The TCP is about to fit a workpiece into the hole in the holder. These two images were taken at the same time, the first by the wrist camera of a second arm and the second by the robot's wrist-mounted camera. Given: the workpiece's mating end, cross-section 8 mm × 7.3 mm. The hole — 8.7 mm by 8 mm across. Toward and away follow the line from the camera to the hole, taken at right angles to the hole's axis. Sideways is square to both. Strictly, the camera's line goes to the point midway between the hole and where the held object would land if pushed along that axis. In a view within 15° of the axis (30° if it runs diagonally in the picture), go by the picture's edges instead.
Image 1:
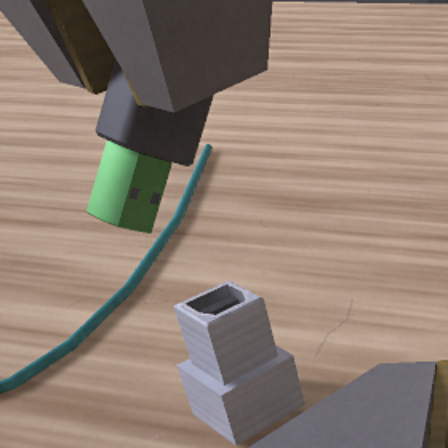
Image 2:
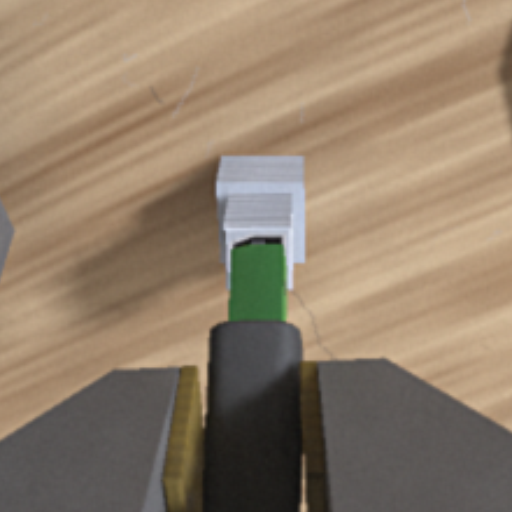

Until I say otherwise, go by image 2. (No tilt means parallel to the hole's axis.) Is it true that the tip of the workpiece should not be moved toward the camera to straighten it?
Yes
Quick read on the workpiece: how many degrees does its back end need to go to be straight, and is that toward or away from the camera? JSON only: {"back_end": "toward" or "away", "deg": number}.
{"back_end": "toward", "deg": 34}
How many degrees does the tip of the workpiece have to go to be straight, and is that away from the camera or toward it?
34°, away from the camera
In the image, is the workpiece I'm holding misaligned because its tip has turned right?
No
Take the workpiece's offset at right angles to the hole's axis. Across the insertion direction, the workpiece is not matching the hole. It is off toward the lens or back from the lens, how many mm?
Toward the lens, 11.3 mm.
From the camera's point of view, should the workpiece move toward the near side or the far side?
Toward the far side.
